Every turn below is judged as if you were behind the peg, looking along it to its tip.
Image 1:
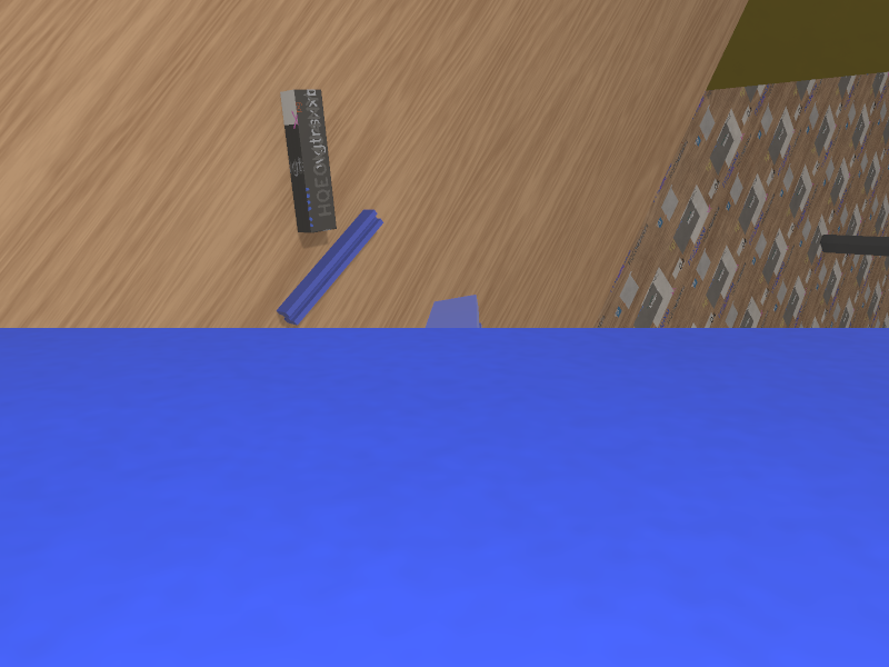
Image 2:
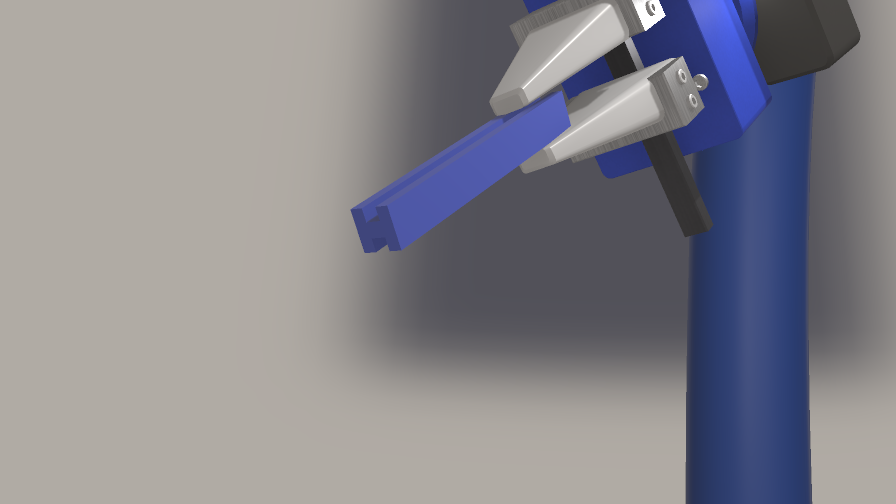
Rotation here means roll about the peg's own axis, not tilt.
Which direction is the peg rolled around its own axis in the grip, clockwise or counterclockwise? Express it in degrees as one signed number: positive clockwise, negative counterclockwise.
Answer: -10
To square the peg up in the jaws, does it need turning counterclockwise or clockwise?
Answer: Clockwise
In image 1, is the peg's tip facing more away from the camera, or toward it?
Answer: Away
